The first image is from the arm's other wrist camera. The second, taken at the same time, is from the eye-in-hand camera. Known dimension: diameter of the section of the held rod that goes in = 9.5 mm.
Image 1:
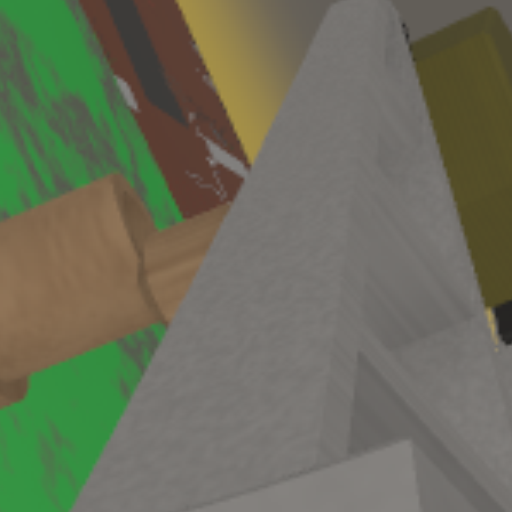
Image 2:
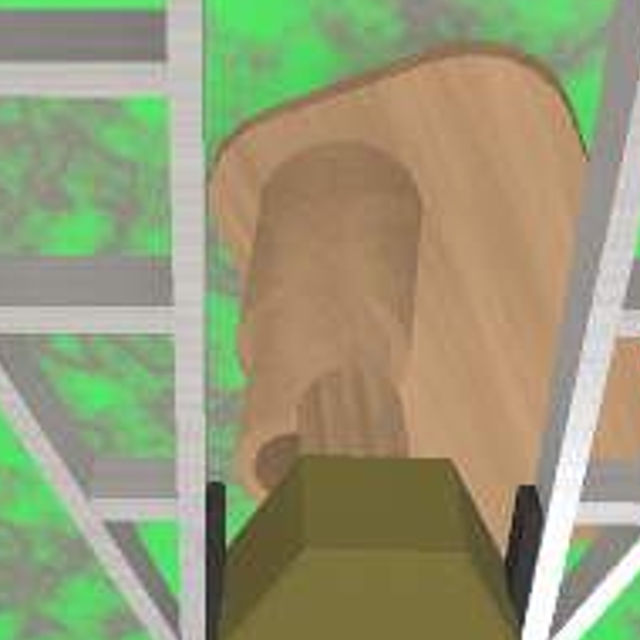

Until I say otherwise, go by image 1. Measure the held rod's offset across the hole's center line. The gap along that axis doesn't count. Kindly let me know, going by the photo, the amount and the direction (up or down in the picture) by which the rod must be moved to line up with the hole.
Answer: Up, 4.3 mm
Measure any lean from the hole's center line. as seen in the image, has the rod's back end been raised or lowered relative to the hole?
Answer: it's been lowered.
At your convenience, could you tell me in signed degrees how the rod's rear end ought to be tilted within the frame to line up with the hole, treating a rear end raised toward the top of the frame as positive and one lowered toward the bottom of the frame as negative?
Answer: +2°
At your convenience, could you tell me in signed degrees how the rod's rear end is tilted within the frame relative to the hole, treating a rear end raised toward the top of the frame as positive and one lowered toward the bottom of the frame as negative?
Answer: -2°
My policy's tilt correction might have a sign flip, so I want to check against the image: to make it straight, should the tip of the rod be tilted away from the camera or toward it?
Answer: The tip should be tilted toward the camera.
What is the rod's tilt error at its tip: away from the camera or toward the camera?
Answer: The tip is off by 12° away from the camera.
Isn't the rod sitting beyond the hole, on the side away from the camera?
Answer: No
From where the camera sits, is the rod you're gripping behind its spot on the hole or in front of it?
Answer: In front
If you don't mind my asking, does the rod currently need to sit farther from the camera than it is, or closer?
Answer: farther
